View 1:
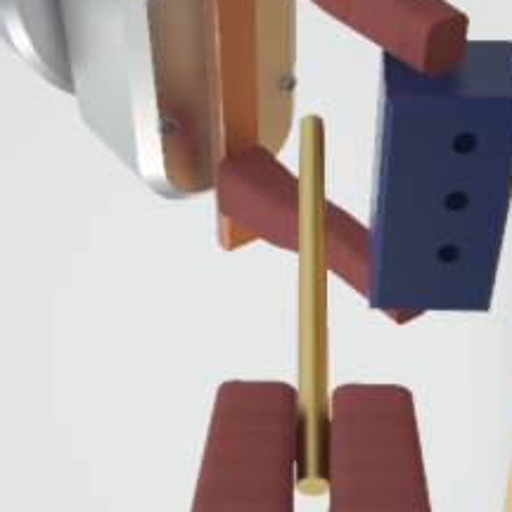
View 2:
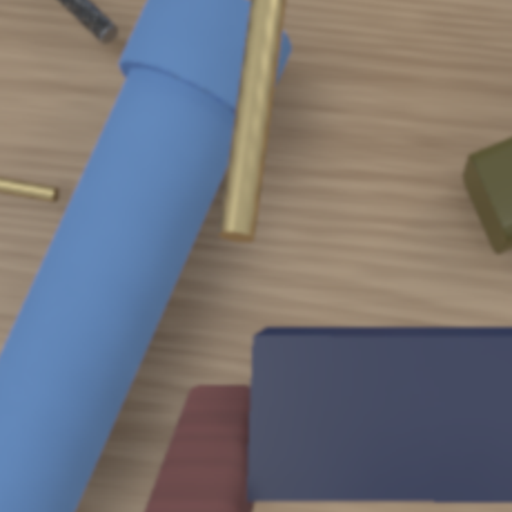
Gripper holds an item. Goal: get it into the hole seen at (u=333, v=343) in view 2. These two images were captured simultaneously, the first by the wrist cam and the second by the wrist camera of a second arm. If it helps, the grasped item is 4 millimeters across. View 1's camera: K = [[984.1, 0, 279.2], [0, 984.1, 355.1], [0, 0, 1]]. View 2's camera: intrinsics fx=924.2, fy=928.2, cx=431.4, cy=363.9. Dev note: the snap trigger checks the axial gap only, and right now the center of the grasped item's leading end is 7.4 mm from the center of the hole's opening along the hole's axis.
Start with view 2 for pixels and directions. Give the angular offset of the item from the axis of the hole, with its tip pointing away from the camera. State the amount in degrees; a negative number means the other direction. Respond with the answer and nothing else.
-1
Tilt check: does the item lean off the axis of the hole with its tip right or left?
Left
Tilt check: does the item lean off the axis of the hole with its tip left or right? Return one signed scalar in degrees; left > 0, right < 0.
5
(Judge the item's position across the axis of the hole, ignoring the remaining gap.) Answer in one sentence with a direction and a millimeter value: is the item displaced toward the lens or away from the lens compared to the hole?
It is displaced 24.7 mm toward the lens.
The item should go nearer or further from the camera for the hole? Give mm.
Further, 24.7 mm.
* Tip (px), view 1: (311, 124)
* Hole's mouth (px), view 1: (465, 143)
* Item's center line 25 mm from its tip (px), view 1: (312, 229)
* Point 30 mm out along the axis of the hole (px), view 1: (482, 252)
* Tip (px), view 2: (236, 237)
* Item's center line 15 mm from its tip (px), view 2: (253, 110)
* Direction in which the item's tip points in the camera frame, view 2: [-0.10, 0.98, -0.17]
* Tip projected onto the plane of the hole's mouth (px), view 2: (234, 303)
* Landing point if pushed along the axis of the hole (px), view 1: (312, 100)
